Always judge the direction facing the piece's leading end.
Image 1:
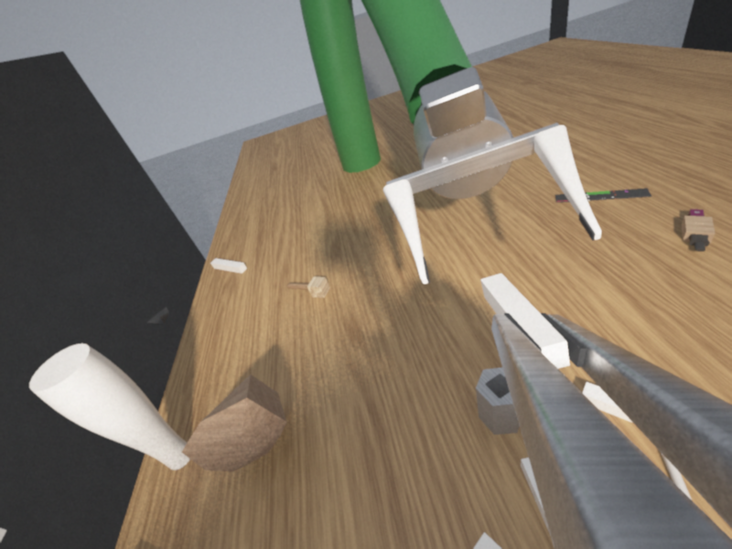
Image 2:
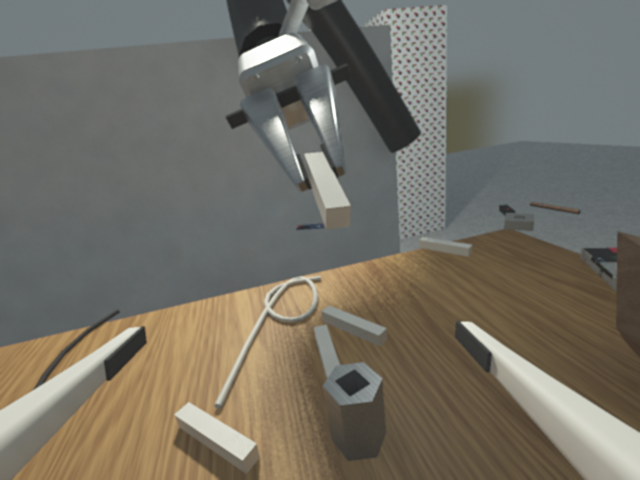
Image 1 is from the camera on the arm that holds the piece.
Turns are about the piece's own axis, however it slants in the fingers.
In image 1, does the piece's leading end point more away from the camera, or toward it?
away

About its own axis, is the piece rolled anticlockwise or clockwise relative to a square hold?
clockwise
